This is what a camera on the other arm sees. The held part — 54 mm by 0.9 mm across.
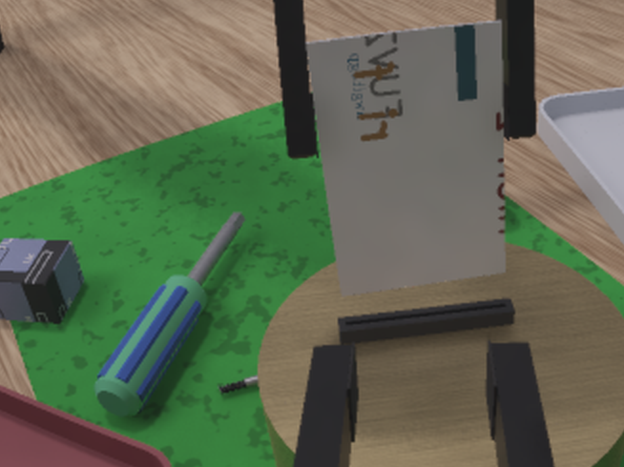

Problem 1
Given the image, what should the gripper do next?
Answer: Swing the held part's upper end 3° right and 4° to the near side, pivoting on its lower end. Move the held part 0.8 mm right and 2.8 mm to the far side. Then guide it straight in.

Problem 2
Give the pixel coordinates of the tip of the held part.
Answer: [424, 284]

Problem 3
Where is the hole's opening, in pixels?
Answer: [426, 313]

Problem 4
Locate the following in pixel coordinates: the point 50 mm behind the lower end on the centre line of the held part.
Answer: [413, 146]

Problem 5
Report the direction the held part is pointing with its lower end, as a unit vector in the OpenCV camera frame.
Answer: [0.05, 0.82, 0.57]

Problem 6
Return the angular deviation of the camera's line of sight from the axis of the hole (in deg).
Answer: 48°

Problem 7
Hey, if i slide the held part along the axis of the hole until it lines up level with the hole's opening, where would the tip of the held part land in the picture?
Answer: [424, 319]

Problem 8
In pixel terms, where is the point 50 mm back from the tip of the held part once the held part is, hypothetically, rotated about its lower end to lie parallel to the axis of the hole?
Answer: [422, 152]

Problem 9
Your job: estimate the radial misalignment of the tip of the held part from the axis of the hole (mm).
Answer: 2.9 mm

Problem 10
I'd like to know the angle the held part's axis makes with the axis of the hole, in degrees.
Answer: 5°
